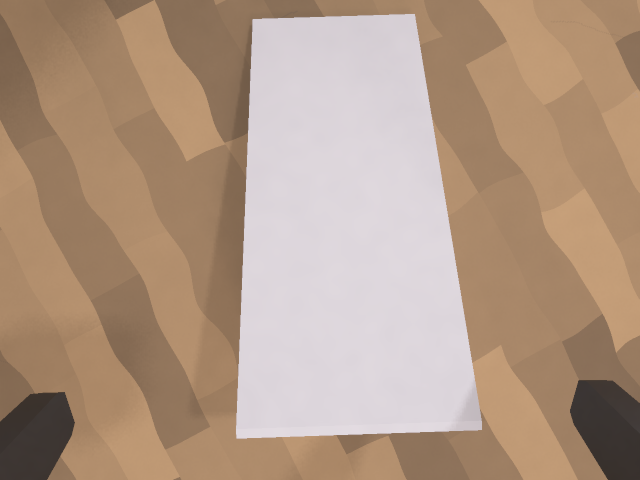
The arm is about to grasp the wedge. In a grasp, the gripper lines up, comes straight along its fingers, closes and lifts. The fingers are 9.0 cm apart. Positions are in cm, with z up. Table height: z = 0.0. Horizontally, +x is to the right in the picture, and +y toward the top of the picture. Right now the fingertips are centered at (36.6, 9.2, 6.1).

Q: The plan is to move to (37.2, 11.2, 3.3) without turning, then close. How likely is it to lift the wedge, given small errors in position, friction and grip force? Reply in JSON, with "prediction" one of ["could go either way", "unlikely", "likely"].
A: {"prediction": "could go either way"}
